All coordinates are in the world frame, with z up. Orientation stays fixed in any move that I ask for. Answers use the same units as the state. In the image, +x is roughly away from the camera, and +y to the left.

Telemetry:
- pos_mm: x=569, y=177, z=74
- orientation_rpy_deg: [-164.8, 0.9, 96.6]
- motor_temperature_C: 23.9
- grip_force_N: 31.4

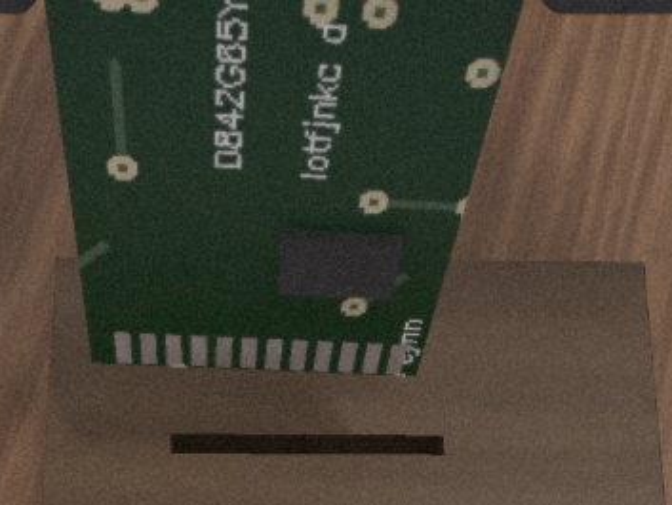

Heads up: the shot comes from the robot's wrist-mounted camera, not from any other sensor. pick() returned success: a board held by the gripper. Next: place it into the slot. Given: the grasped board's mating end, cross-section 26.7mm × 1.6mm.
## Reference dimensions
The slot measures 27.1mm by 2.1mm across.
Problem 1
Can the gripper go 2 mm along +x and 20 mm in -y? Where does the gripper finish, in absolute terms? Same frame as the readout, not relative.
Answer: x=571, y=157, z=74

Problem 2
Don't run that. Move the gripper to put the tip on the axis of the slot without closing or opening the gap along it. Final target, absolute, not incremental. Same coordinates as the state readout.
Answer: x=569, y=172, z=74
